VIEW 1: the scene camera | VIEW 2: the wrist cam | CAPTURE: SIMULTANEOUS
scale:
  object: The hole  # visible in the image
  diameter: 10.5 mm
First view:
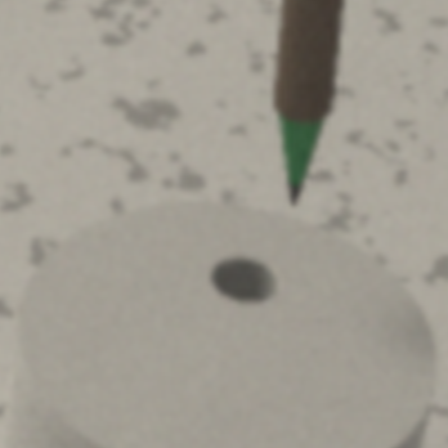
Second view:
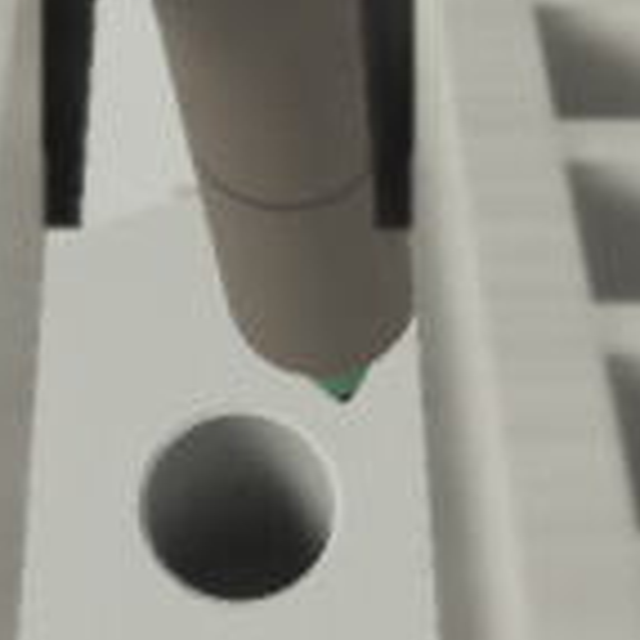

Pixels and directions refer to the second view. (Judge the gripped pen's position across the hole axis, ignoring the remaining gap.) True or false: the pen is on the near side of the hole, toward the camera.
False

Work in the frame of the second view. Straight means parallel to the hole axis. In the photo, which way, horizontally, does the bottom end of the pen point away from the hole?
Right

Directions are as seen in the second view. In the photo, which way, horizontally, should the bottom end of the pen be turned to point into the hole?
Left

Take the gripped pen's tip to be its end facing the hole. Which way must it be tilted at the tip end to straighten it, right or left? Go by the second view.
left

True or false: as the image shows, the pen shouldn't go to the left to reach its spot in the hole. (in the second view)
False

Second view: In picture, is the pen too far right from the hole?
Yes

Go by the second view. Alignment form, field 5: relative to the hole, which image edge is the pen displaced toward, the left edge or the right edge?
Right edge
